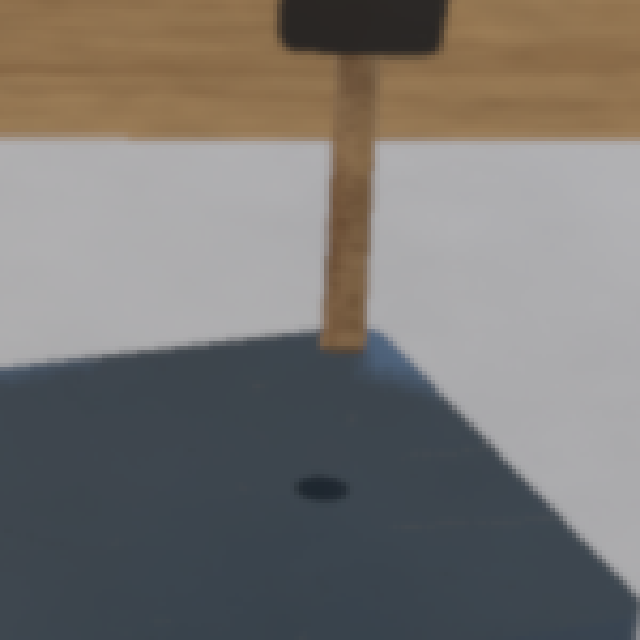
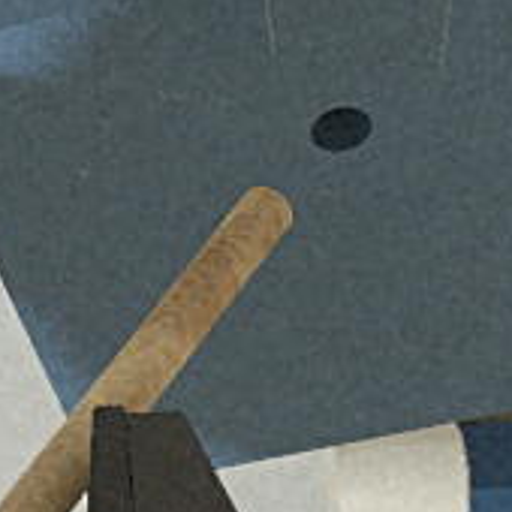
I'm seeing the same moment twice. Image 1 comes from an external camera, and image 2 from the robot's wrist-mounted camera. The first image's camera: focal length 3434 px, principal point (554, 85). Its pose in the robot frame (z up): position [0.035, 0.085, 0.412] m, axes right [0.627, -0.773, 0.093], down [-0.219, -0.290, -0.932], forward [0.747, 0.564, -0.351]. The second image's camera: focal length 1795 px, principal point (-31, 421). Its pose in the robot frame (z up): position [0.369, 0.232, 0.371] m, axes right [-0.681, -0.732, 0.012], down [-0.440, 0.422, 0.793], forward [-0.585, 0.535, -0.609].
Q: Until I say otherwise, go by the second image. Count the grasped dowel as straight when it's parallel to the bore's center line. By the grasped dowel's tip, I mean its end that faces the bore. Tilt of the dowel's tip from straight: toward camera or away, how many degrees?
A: Away, 12°
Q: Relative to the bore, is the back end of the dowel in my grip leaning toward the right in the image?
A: No
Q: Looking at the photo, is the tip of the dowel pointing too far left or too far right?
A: It's pointing too far right.
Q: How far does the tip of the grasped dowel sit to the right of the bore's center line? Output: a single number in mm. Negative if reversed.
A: -7.1
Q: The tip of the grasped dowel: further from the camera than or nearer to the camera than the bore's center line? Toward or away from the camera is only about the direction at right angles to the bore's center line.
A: nearer
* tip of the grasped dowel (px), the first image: (342, 351)
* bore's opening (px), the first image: (322, 488)
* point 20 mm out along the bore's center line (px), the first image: (336, 304)
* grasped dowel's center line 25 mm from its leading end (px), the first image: (355, 106)
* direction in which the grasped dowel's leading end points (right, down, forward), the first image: [-0.04, 0.97, -0.22]
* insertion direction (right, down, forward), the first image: [-0.09, 0.93, 0.35]
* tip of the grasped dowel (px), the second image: (269, 207)
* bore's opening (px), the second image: (341, 129)
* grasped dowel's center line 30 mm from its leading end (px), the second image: (88, 440)
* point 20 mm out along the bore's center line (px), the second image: (374, 299)
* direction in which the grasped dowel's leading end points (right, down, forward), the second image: [0.54, -0.64, 0.54]
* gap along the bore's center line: 11.3 mm
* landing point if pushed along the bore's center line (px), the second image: (254, 114)
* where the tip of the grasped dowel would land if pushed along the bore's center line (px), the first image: (334, 452)
